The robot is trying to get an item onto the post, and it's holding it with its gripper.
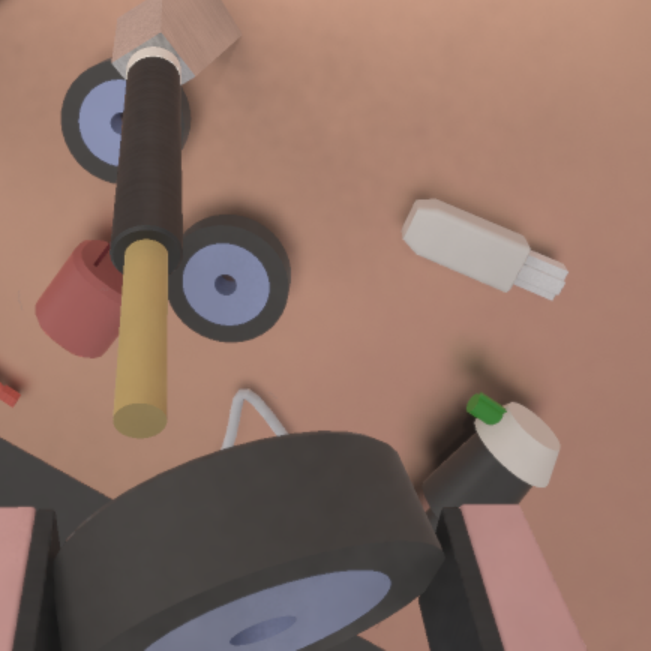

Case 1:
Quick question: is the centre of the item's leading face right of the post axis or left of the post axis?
right
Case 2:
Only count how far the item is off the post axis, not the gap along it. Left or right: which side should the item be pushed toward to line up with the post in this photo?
left
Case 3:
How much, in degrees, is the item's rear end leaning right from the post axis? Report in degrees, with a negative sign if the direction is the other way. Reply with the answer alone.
14
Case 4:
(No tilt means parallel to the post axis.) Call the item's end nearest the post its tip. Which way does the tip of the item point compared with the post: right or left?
Left
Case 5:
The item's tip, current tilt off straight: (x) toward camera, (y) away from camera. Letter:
x
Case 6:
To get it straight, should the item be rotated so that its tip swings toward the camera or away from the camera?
Away from the camera
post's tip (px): [139, 421]
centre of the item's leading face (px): [230, 521]
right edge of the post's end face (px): [166, 420]
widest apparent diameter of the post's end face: 54 px
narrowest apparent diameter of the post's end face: 35 px
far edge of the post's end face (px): [140, 438]
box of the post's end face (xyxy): [112, 403, 166, 438]
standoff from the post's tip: 15 mm
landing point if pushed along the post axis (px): [224, 418]
